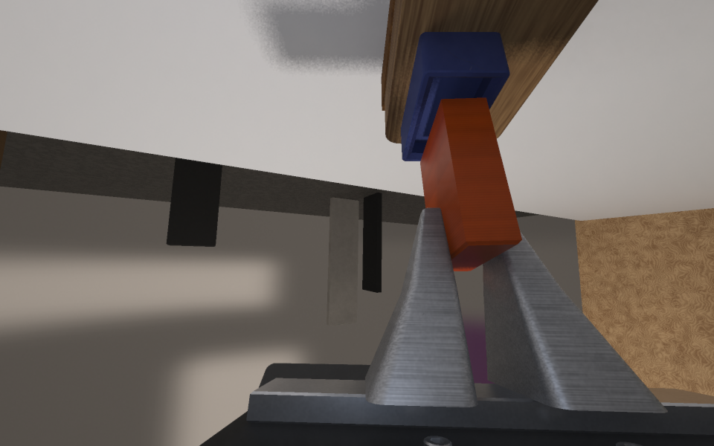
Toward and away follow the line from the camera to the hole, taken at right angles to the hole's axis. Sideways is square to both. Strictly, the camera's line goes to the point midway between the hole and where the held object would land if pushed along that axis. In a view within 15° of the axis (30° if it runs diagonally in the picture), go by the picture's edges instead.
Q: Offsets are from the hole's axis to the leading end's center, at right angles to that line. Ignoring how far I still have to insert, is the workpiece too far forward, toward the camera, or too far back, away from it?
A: It's too far back.

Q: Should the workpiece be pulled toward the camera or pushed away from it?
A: pulled

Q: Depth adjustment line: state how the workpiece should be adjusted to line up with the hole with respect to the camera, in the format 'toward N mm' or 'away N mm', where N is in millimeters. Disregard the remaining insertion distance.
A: toward 2 mm

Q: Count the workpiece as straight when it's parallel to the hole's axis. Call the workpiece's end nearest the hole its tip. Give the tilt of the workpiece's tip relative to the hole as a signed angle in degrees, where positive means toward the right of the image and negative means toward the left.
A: -2°

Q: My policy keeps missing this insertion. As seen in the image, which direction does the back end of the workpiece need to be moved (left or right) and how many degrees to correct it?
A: Left, 2 degrees

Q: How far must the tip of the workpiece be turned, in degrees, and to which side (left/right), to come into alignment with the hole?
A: 2 degrees, right
